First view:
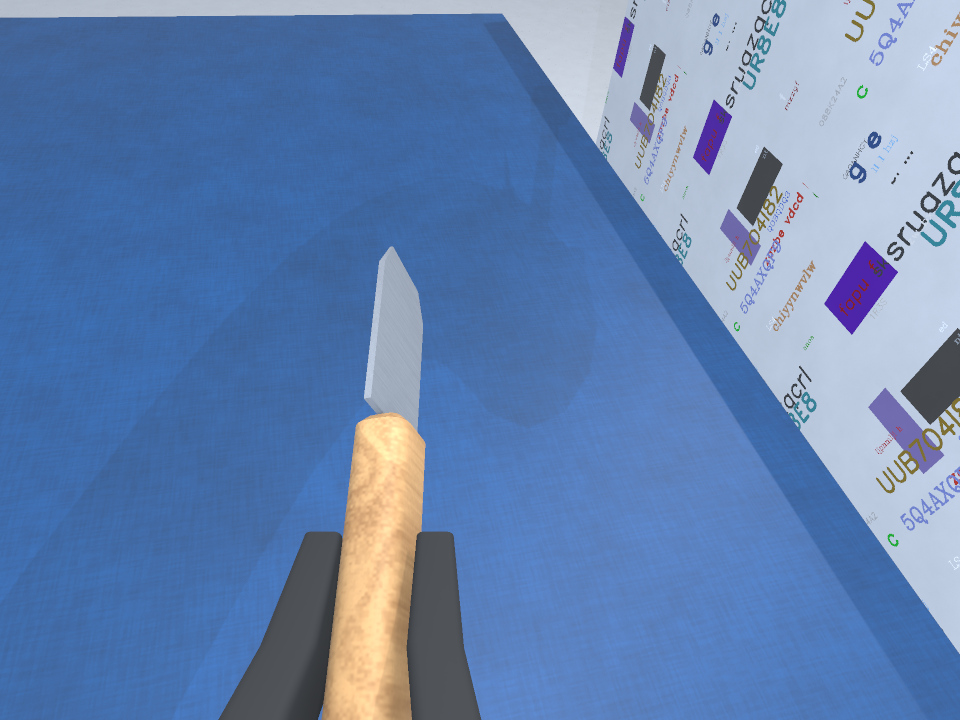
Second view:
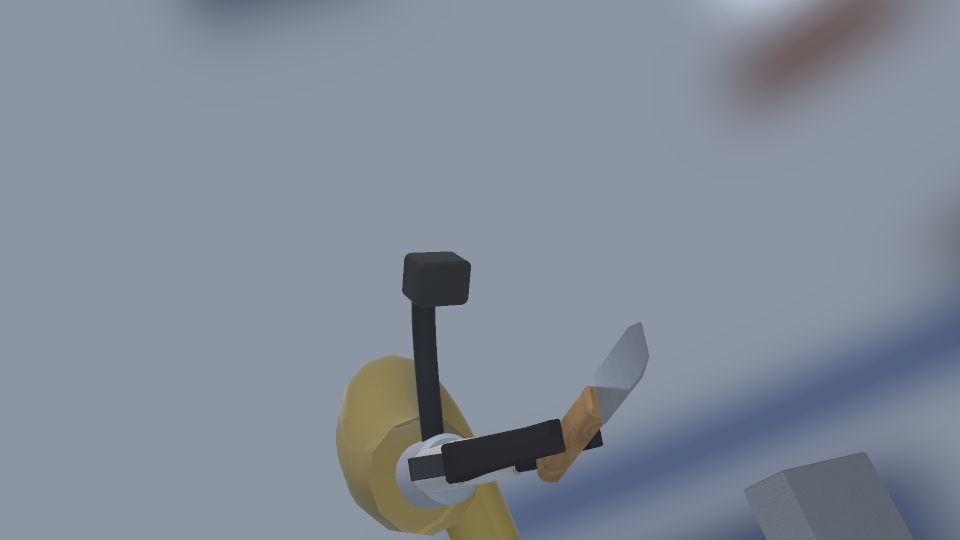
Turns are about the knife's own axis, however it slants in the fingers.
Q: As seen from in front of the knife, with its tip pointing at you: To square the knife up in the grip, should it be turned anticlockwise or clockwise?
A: anticlockwise

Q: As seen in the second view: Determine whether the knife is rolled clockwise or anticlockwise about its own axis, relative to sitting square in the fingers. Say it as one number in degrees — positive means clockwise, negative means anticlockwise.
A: 16.2
